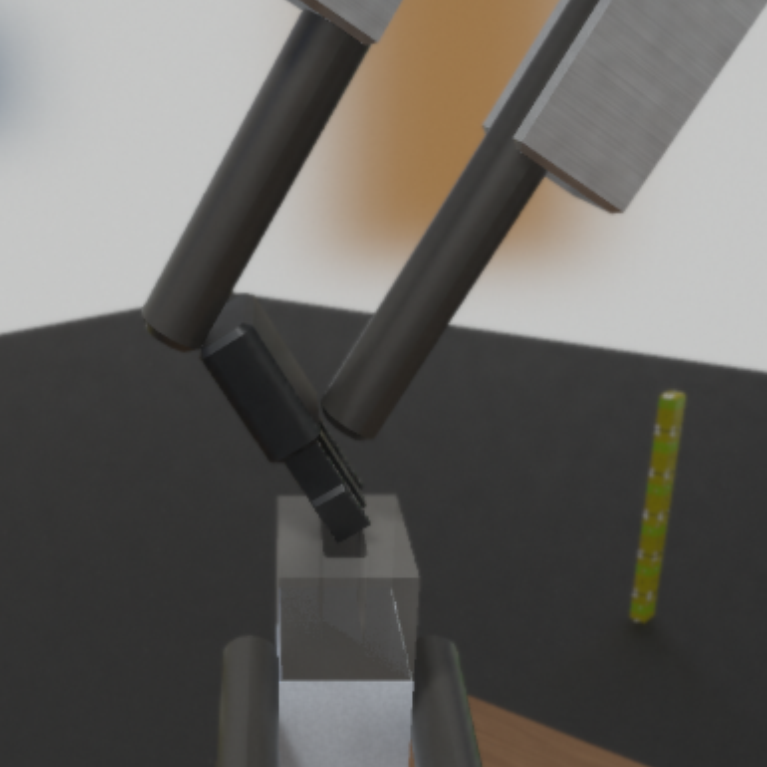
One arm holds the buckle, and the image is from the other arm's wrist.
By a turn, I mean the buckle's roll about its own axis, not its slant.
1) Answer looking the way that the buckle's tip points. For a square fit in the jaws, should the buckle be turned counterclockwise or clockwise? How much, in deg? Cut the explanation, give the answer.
counterclockwise, 25°
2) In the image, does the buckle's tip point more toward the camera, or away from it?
away
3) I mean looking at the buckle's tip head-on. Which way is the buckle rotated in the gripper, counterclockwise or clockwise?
counterclockwise
